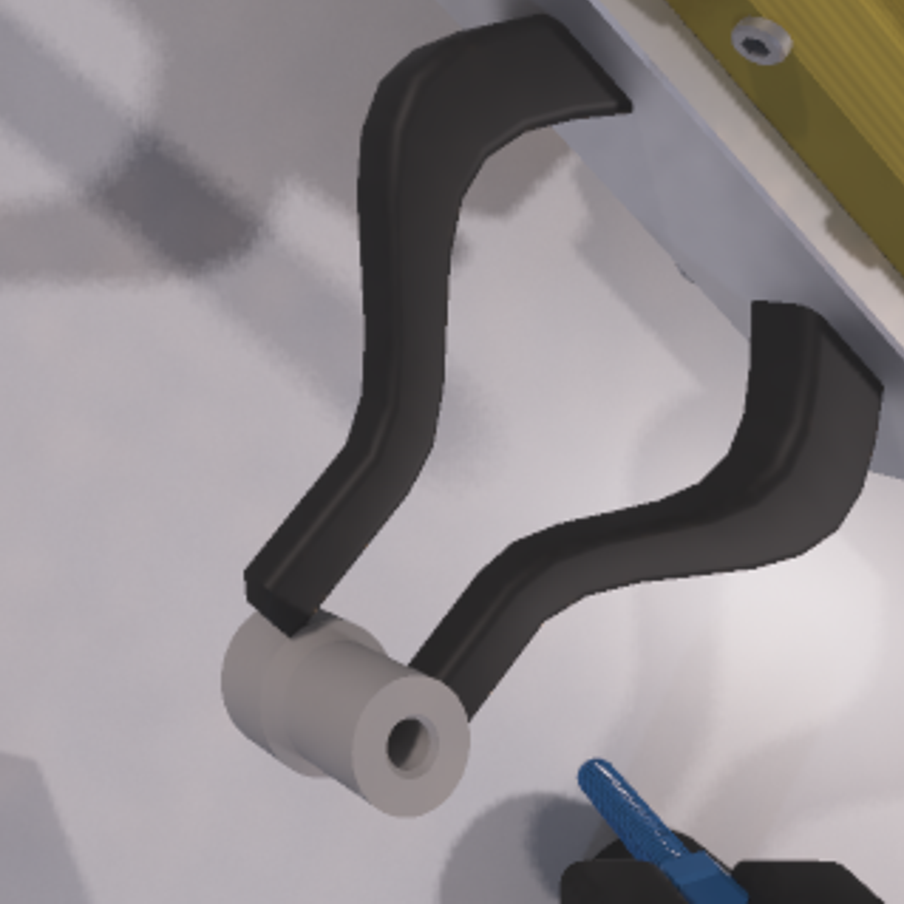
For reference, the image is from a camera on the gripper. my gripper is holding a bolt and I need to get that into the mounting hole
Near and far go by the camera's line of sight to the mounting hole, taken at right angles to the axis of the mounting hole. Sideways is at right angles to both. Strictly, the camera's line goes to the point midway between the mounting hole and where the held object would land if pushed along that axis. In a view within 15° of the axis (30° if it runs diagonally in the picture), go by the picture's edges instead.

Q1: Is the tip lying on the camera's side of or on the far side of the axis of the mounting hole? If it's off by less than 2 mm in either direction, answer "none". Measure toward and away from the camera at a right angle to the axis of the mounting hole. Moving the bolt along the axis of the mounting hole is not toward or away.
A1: far side
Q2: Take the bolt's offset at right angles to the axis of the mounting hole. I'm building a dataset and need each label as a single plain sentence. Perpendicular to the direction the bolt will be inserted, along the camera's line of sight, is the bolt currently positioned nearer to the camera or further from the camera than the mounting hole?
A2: It is positioned further from the camera.
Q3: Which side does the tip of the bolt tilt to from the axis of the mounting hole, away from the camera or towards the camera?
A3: away
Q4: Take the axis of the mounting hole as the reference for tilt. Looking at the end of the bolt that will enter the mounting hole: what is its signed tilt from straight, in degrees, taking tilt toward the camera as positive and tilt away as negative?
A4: -16°
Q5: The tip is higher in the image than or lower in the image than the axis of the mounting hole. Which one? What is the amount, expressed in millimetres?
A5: higher, 4.6 mm
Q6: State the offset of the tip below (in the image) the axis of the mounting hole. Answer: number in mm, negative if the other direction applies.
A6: -4.6
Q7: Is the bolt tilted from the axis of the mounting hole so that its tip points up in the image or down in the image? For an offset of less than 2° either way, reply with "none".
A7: up
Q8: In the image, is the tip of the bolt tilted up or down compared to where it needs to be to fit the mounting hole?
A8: up
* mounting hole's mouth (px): (412, 746)
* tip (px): (596, 776)
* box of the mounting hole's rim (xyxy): [390, 720, 433, 772]
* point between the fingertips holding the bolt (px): (691, 894)
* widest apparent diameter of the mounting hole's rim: 53 px
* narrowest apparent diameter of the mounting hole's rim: 43 px
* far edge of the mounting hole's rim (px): (431, 756)
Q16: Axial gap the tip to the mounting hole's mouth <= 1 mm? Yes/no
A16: no
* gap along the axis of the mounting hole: 17.2 mm
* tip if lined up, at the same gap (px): (548, 825)
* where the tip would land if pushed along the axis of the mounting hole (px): (454, 706)
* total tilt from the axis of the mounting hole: 21°
